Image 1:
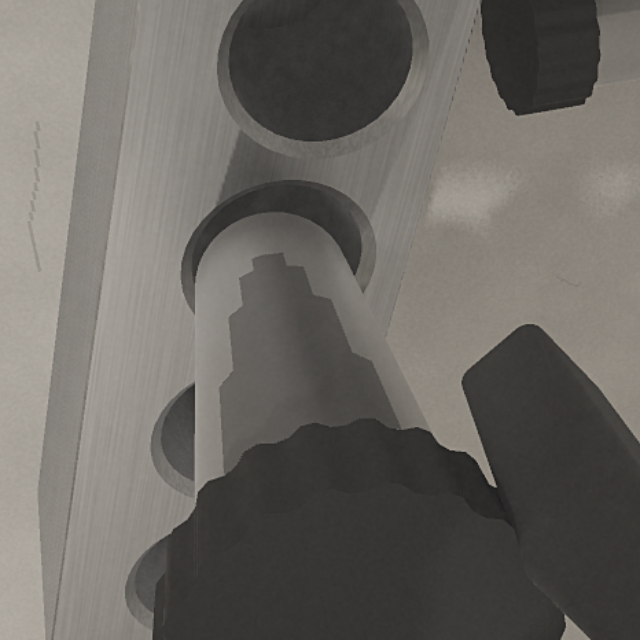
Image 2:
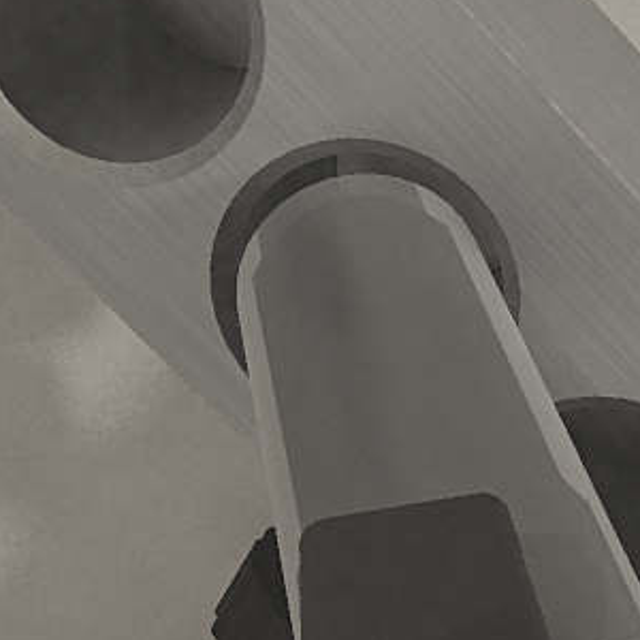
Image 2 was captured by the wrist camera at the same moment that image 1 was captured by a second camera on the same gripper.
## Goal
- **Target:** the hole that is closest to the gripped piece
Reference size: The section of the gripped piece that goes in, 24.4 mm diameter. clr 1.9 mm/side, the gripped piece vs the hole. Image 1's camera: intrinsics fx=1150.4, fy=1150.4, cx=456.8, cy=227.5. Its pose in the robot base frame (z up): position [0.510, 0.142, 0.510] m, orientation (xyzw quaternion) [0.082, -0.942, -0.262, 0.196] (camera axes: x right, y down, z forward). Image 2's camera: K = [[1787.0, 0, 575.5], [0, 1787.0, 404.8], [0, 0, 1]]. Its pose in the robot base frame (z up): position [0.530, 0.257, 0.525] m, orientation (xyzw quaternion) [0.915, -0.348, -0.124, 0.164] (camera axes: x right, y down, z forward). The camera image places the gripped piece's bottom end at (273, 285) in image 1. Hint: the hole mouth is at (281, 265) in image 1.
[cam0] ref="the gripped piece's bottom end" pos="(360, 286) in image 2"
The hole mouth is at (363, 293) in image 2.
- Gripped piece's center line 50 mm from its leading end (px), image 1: (300, 399)
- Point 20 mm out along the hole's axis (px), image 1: (308, 339)
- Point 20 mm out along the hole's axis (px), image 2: (315, 364)
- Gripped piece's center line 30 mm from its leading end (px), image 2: (407, 431)
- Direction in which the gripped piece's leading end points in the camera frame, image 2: [-0.23, -0.47, 0.85]
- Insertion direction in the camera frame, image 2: [0.11, -0.39, 0.92]
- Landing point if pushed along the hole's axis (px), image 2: (369, 273)
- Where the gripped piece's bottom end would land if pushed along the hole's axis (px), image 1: (268, 271)
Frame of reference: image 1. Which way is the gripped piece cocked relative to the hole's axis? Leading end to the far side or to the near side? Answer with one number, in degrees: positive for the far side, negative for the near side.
21
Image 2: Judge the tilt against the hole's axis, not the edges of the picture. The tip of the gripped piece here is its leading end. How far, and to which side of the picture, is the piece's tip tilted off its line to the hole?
20° to the left
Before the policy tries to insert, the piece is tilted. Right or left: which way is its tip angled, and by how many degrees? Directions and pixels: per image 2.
Left, 20 degrees
